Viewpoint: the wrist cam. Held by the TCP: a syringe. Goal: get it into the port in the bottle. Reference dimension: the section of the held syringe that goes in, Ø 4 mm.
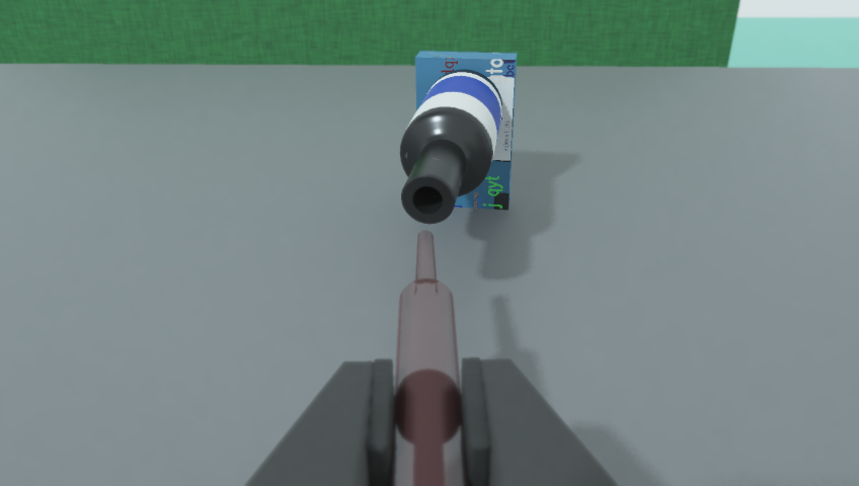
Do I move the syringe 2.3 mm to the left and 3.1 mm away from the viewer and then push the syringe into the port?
No. That move goes the wrong way. Swing the syringe's back end 9 deg to the left and 4 deg away from the viewer, pivoting on its tip. Move the syringe 2.3 mm to the left and 3.1 mm toward the viewer. Then slide it straight in.
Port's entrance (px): (427, 200)
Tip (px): (425, 237)
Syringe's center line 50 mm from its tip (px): (427, 402)
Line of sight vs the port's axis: 26 deg
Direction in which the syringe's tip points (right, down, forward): [-0.01, -0.46, 0.89]
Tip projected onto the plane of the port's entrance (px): (433, 216)
